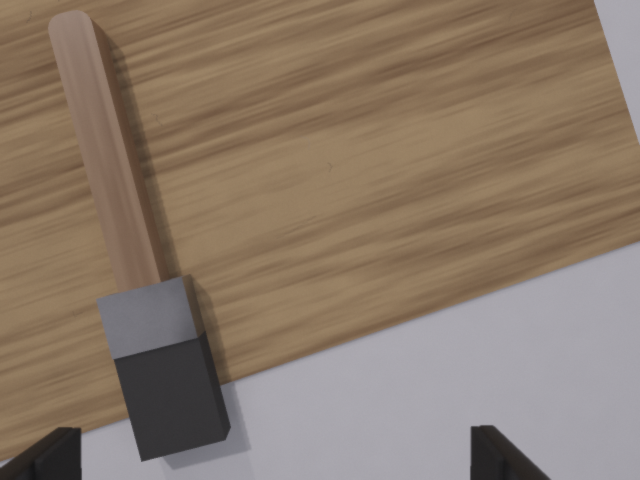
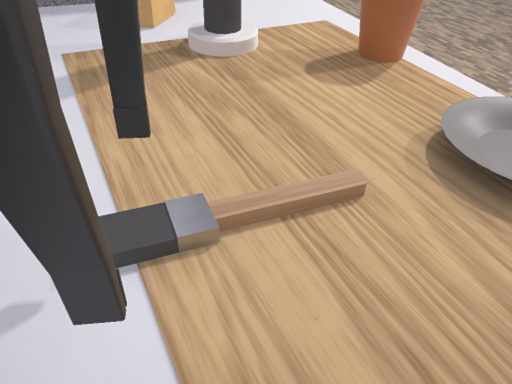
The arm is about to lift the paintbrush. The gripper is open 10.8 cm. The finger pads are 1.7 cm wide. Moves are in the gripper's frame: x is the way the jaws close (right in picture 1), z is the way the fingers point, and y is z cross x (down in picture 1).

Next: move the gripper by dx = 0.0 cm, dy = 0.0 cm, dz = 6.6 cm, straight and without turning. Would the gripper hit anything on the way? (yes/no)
yes

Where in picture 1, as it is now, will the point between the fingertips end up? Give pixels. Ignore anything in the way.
(290, 374)
